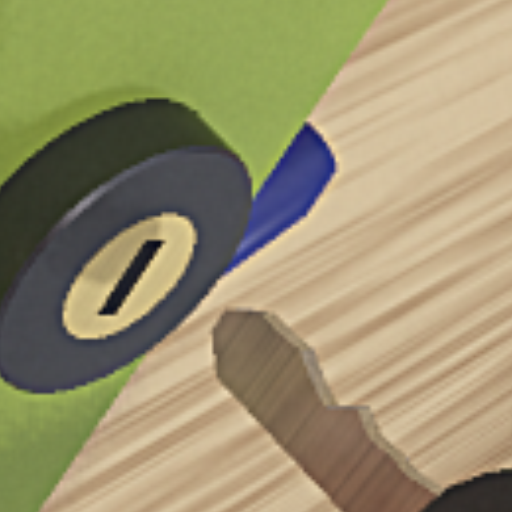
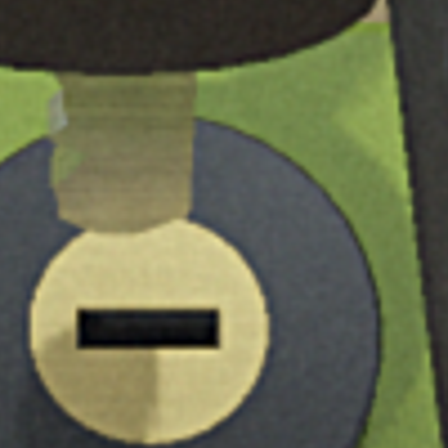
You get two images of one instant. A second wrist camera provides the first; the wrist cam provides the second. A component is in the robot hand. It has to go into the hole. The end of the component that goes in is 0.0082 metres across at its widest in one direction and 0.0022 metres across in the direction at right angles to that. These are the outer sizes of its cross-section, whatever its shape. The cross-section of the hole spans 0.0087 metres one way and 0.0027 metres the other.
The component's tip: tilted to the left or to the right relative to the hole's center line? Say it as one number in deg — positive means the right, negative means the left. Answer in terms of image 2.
0.0
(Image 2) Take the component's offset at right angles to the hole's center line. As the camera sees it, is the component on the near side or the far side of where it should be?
the far side
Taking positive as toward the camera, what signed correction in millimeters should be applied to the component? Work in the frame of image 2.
+4.4 mm
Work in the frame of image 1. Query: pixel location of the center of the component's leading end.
(225, 318)
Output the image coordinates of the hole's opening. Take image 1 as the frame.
(130, 277)
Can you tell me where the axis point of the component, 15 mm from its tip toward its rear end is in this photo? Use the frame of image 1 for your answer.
(337, 437)
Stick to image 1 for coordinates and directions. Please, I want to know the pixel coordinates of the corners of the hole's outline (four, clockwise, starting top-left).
(145, 239), (165, 239), (115, 314), (95, 315)
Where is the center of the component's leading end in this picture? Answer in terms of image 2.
(117, 216)
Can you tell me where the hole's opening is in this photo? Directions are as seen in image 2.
(148, 327)
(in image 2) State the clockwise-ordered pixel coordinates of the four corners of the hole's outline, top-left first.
(76, 306), (220, 306), (221, 349), (76, 349)
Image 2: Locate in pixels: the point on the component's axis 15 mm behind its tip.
(117, 121)
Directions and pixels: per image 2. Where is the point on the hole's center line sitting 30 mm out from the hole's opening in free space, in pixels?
(153, 146)
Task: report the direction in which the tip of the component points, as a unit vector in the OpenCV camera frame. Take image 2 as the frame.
[0.00, 0.43, 0.90]
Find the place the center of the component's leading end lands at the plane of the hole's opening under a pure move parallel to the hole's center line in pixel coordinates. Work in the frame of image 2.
(117, 258)
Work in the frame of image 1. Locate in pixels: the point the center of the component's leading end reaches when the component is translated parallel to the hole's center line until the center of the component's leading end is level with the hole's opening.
(171, 261)
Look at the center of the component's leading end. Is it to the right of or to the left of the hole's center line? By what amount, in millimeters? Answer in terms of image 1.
3.6 mm right
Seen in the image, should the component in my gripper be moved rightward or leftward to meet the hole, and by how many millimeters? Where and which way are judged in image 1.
Leftward, 3.6 mm
